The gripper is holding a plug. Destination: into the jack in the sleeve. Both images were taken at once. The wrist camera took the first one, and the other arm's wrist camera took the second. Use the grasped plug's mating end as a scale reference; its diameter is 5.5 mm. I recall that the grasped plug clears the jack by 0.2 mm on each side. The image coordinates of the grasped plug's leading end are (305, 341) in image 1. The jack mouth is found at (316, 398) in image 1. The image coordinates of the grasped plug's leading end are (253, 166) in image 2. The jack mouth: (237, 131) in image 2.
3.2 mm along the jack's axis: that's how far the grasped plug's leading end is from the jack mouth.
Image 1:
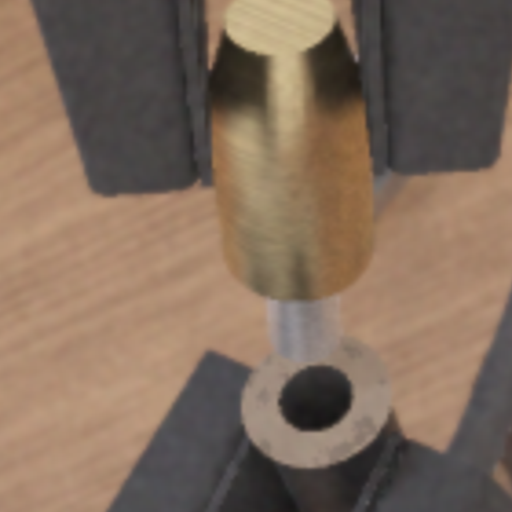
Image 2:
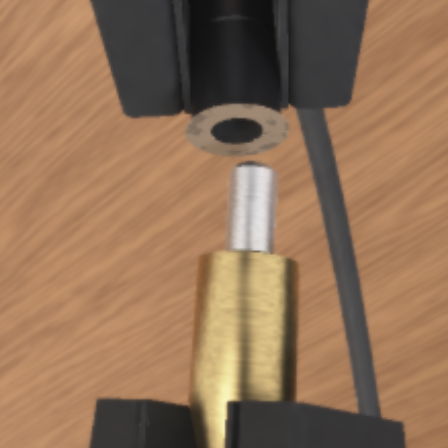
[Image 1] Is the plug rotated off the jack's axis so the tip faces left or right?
Left

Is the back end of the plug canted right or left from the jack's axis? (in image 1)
Right

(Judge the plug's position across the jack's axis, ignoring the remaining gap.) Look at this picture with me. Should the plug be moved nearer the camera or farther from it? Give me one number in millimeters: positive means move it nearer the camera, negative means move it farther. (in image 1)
+3 mm

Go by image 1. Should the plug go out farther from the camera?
No

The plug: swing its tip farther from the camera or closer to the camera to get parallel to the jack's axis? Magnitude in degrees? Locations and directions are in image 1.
Farther, 2.3 deg

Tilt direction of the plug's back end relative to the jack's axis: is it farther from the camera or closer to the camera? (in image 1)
Farther
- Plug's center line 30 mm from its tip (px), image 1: (282, 51)
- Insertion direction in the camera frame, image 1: [0.33, 0.66, 0.67]
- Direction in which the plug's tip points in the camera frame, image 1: [0.13, 0.76, 0.63]
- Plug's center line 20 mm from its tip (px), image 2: (244, 346)
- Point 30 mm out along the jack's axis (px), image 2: (250, 397)
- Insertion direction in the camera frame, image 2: [0.00, -0.82, 0.58]
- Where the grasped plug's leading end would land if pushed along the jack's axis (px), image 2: (252, 141)
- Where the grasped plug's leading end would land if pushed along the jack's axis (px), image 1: (315, 363)

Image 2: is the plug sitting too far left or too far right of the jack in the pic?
too far right
